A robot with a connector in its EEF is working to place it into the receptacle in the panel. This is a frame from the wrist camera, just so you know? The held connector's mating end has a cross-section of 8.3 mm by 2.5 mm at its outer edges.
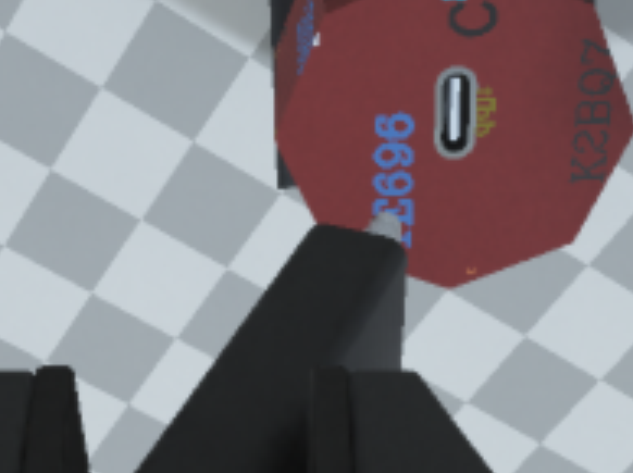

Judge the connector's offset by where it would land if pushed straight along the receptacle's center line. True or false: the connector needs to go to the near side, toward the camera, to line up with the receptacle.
False
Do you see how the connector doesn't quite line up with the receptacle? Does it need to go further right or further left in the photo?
It needs to go further right.
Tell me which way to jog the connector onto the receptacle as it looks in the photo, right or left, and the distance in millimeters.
Right, 8.3 millimeters
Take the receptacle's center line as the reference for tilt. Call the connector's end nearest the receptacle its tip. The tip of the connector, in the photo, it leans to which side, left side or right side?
right
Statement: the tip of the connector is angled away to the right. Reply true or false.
true
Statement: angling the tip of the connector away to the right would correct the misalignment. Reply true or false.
false
